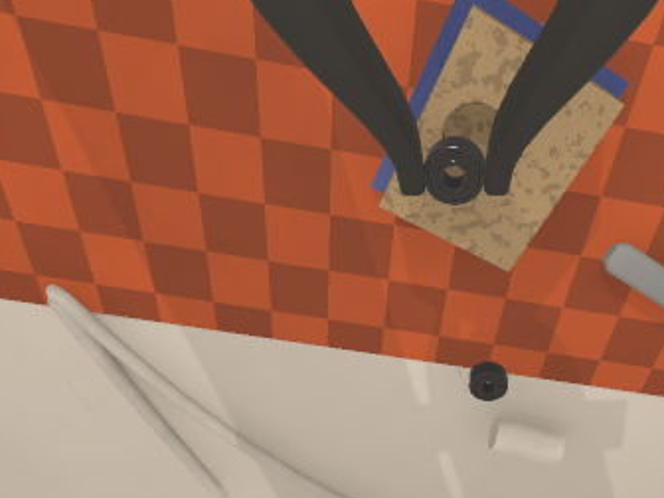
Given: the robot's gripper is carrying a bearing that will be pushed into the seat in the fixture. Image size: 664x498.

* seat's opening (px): [474, 138]
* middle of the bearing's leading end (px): [455, 166]
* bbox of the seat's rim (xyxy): [442, 104, 505, 169]
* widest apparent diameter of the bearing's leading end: 61 px
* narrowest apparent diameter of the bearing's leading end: 57 px
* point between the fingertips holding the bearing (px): [454, 183]
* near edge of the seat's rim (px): [476, 104]
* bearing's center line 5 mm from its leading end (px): [454, 173]
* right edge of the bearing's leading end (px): [485, 168]
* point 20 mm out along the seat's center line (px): [474, 157]
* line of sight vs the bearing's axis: 24.7°
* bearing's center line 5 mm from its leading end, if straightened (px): [454, 171]
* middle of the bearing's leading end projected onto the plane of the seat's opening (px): [455, 163]
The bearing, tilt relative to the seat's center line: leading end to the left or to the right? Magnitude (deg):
right, 2.2°
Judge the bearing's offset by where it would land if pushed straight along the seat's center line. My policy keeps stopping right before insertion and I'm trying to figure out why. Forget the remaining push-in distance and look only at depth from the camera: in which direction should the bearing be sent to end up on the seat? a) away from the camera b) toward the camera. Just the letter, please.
b
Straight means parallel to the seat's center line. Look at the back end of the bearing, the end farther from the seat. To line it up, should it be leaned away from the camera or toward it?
Toward it
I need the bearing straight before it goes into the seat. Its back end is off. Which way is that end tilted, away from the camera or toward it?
Away from the camera.
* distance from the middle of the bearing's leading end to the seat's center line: 9.5 mm
